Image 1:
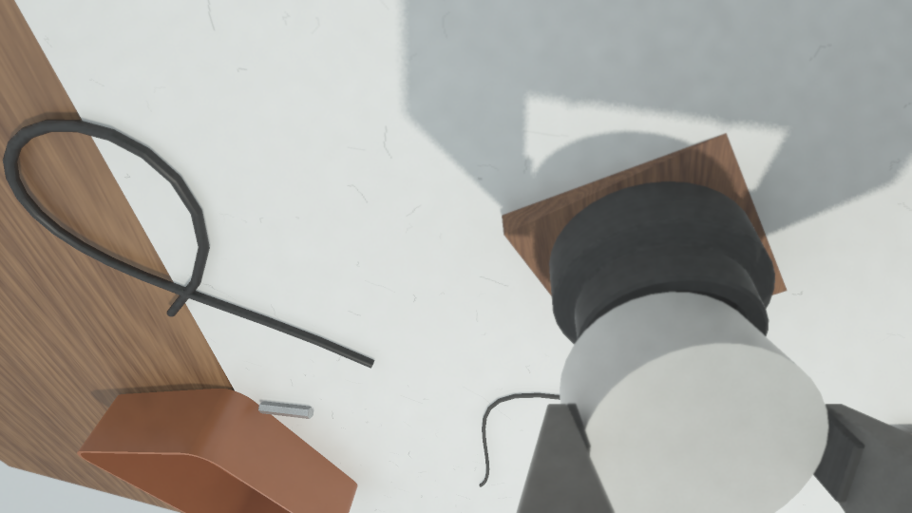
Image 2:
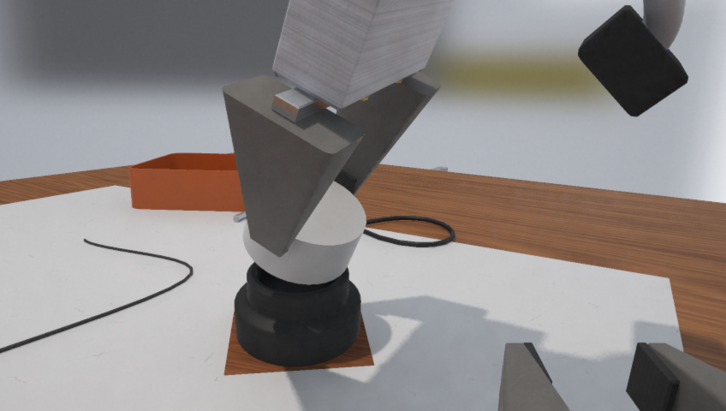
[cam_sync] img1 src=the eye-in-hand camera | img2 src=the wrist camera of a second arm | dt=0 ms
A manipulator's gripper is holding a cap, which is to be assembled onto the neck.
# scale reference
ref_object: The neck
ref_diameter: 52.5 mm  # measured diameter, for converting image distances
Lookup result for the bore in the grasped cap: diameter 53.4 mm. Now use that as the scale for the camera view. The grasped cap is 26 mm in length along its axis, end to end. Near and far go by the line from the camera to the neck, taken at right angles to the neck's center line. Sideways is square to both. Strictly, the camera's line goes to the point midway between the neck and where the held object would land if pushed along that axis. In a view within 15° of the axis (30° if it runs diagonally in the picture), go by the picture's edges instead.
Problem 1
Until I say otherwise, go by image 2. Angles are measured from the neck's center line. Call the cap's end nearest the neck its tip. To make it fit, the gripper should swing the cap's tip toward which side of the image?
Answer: Right
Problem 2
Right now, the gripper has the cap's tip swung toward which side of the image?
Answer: Left
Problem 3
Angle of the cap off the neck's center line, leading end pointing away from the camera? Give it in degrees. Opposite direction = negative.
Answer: +15.6
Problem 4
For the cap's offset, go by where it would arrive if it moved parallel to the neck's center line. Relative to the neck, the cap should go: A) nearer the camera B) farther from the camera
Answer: A
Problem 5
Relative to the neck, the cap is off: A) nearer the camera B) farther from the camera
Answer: B
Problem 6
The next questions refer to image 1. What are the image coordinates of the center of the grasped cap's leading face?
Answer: (660, 384)
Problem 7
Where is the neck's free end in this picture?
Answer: (670, 342)
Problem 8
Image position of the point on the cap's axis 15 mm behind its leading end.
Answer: (682, 418)
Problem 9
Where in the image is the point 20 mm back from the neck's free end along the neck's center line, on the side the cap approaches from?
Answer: (687, 402)
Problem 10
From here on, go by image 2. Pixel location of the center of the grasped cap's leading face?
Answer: (297, 243)
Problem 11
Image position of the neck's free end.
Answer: (298, 270)
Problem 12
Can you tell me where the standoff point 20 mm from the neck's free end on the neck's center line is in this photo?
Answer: (298, 235)
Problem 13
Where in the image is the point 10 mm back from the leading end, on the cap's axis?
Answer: (302, 229)
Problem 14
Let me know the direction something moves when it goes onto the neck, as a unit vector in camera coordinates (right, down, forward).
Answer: [-0.05, 0.93, 0.37]
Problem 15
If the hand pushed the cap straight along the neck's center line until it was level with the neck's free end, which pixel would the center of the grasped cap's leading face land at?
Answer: (297, 265)
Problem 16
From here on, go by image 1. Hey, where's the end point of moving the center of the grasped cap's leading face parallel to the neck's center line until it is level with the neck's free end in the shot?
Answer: (652, 348)
